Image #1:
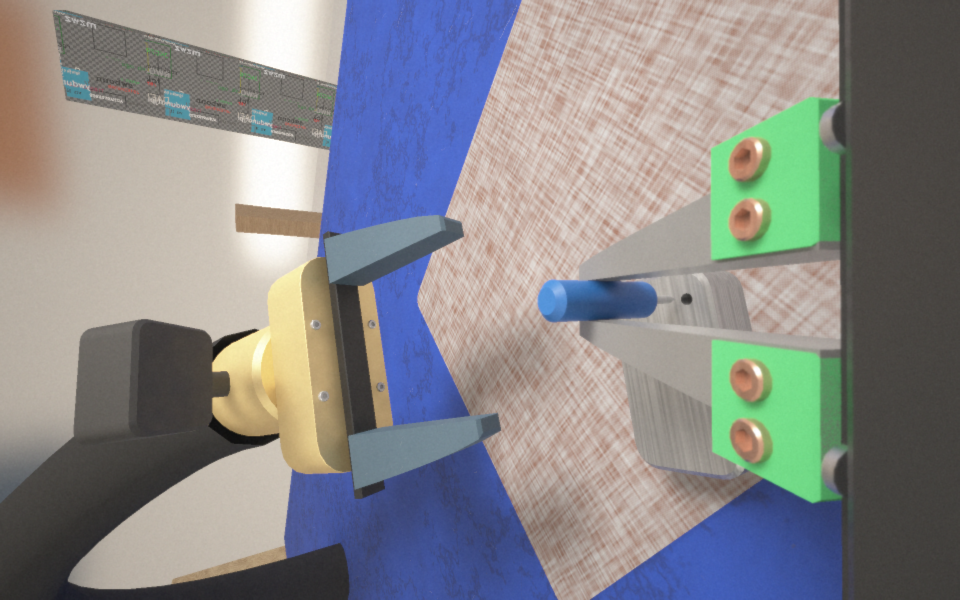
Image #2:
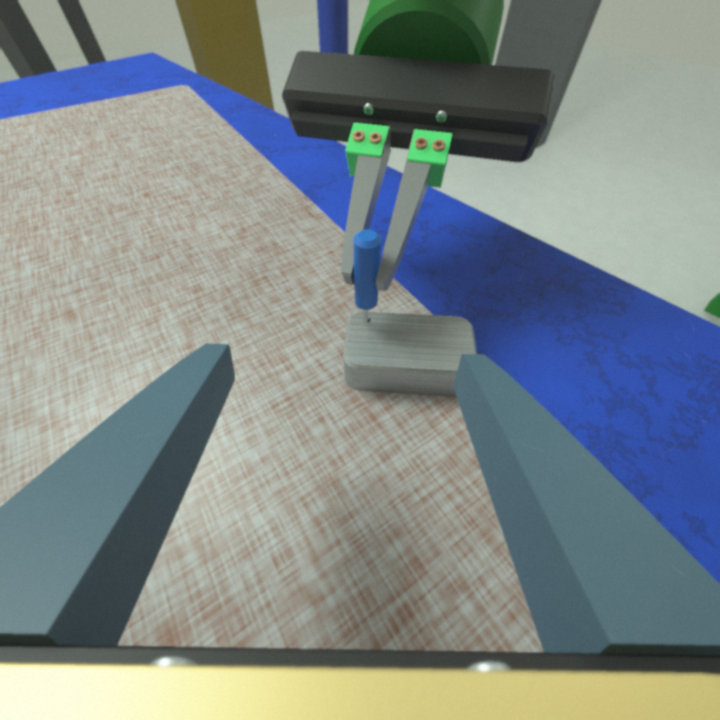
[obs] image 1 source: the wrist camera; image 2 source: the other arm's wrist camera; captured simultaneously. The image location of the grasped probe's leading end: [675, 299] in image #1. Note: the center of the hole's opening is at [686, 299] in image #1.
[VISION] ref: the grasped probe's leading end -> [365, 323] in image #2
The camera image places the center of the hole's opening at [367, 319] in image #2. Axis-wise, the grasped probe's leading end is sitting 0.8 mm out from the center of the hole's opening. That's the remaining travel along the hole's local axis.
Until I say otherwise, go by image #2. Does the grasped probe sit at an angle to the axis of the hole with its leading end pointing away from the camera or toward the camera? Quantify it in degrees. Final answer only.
2 degrees away
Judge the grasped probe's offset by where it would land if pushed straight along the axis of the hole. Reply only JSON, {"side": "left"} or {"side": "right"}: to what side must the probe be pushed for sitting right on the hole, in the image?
{"side": "right"}
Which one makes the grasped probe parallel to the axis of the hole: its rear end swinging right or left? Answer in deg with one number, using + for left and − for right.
0
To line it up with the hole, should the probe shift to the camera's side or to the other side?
the other side
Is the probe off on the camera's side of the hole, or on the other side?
the camera's side
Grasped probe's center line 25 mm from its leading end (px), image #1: [624, 300]
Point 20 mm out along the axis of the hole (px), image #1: [648, 299]
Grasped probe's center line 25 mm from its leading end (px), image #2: [366, 289]
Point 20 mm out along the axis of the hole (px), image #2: [368, 292]
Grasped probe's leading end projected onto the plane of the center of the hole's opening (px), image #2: [365, 324]
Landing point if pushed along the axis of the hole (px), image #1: [676, 299]
